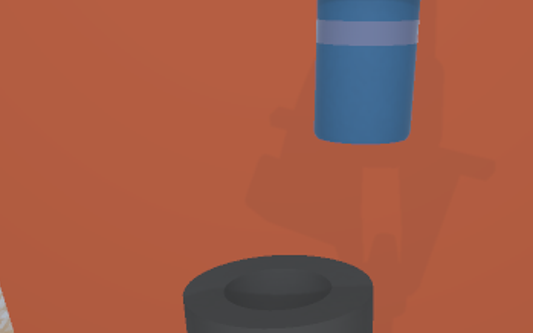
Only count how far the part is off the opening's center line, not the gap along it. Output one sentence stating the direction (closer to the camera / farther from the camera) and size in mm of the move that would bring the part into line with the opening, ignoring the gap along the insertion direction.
Move it 10.2 mm closer to the camera.

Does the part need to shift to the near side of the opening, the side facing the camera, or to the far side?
near

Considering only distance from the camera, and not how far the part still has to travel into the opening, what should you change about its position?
Move it closer to the camera

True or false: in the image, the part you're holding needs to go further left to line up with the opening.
True

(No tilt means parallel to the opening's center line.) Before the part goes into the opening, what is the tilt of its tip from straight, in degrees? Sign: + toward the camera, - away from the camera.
+4°

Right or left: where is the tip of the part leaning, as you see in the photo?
left

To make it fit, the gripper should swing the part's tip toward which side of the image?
Right
